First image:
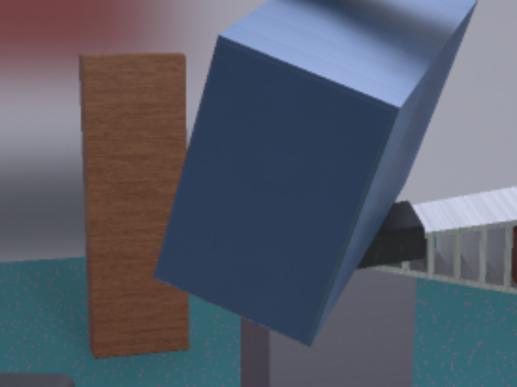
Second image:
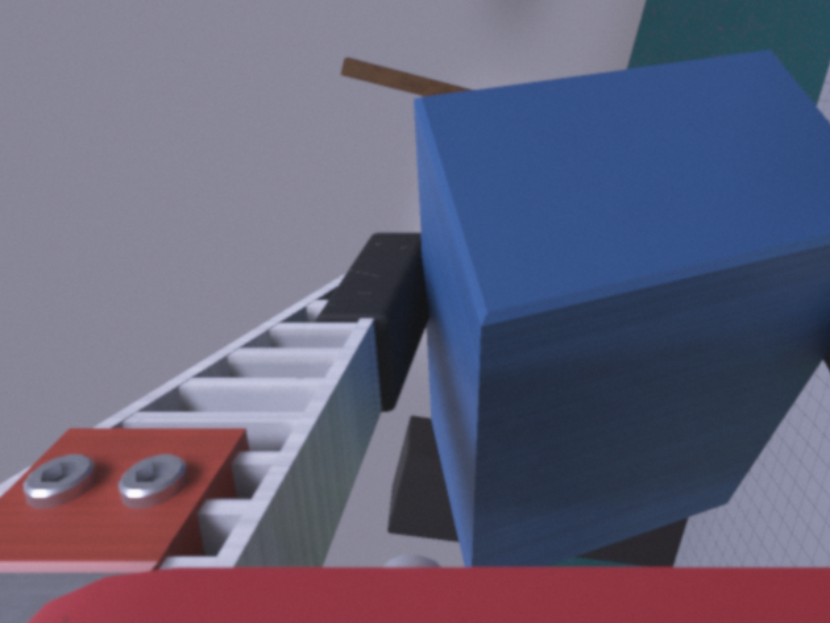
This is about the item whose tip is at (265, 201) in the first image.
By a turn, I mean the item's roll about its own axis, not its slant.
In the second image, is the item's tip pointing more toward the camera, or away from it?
away
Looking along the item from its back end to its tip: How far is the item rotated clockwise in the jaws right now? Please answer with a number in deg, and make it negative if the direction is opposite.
-19.5
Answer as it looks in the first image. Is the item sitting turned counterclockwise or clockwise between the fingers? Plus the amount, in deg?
clockwise, 19.5°
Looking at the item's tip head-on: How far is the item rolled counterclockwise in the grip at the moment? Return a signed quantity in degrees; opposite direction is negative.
-19.5
